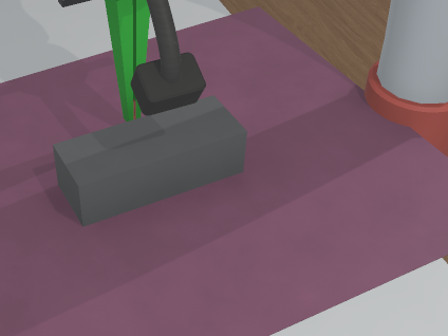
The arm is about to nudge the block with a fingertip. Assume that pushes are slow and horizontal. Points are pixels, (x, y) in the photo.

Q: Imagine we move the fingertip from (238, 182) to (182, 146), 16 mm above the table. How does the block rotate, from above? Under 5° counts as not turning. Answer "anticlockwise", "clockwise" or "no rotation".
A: anticlockwise
